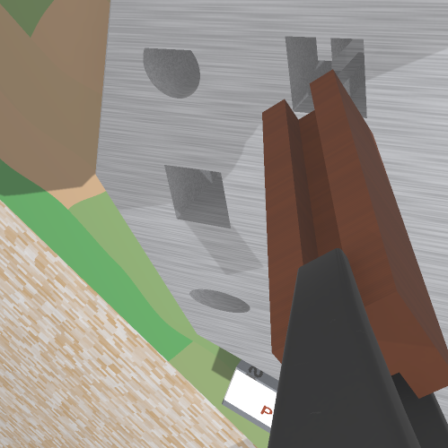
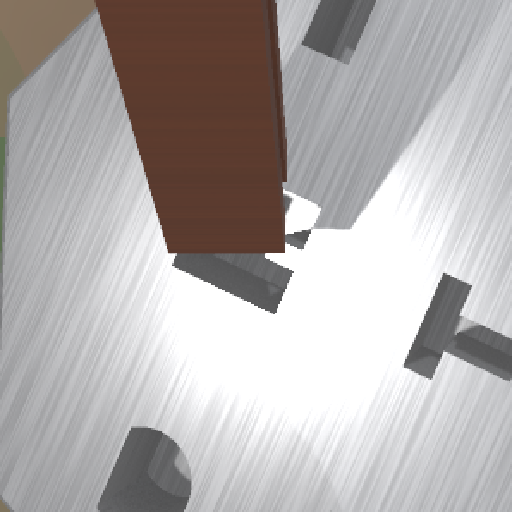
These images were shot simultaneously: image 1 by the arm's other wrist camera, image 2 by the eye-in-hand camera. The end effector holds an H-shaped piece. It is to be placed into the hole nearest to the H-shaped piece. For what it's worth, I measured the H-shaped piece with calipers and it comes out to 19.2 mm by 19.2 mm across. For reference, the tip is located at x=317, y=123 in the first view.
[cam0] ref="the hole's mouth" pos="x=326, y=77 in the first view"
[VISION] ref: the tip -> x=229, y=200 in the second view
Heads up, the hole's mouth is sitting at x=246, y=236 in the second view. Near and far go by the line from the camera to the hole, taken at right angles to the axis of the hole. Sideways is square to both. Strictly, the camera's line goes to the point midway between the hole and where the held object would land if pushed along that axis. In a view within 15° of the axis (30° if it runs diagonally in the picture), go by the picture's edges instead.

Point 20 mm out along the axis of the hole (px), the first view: x=296, y=109
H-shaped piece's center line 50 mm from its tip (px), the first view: x=340, y=237
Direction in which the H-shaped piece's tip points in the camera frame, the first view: [0.00, -0.55, 0.84]
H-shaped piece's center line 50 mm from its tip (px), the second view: x=203, y=49
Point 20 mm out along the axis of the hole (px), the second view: x=217, y=242
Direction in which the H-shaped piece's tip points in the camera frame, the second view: [0.00, 0.50, 0.87]
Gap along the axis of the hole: 25.7 mm
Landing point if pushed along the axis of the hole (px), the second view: x=264, y=196
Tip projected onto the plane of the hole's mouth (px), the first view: x=355, y=80
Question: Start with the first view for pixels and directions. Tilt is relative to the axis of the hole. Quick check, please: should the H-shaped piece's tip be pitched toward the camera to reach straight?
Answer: Yes
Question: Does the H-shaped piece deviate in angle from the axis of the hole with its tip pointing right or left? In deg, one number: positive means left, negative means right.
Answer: +19
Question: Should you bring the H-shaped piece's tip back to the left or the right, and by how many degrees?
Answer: The right, 19°
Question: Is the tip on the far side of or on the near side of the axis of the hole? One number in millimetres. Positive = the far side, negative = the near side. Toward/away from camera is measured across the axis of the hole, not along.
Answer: -5.4
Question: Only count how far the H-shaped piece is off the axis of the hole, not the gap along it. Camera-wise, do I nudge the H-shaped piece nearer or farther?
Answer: farther
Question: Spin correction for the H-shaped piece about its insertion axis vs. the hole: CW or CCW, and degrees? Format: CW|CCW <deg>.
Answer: CW 26
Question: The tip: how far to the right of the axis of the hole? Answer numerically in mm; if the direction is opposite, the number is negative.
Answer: +6.2
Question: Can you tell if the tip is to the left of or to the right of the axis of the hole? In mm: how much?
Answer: Right, 6.2 mm
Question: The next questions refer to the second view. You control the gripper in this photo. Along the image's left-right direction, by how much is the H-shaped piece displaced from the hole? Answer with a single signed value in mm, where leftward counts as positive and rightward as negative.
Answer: -3.5 mm
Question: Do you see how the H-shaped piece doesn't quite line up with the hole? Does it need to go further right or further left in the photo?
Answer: It needs to go further left.
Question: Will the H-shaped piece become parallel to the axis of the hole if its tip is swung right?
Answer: Yes
